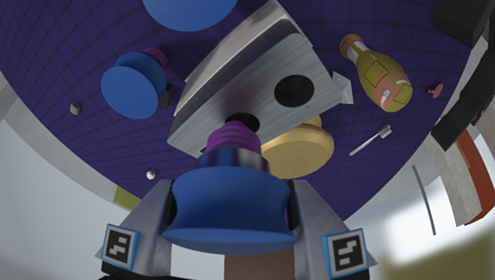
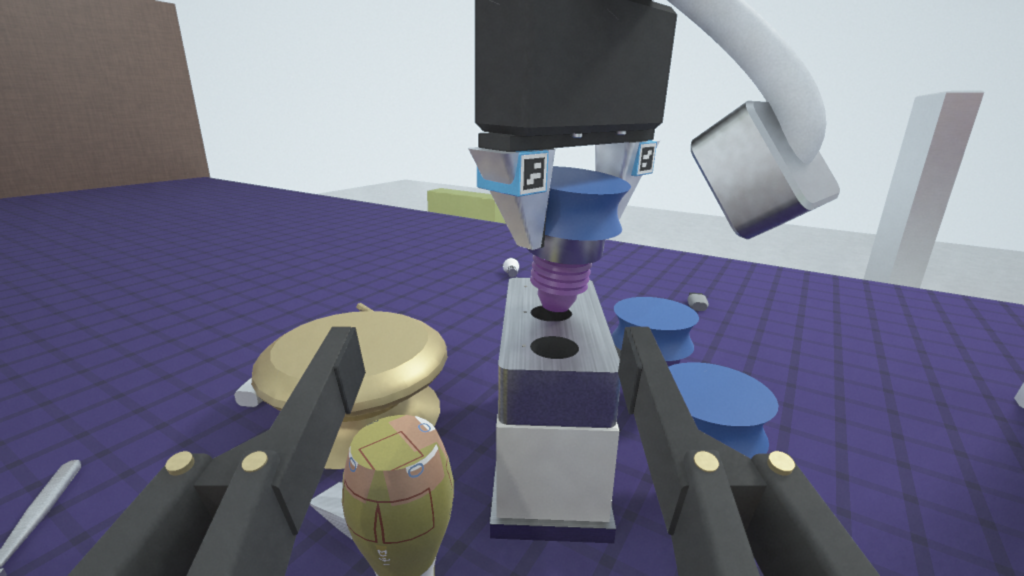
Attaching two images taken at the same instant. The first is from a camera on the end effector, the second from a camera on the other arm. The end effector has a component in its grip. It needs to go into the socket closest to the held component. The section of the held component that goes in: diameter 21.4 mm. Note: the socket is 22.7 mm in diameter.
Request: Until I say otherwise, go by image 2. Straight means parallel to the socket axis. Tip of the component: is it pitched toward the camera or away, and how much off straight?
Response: Away, 5°
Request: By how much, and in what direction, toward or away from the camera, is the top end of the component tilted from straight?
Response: 5° toward the camera
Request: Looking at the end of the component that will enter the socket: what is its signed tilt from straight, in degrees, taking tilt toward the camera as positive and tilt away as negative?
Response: -5°
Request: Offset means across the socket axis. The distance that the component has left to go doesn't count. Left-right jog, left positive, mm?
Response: 2 mm
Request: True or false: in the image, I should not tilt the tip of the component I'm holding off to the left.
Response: True
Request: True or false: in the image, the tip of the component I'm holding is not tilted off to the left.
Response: False
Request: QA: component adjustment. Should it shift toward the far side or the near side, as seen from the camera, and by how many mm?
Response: Near side, 4 mm
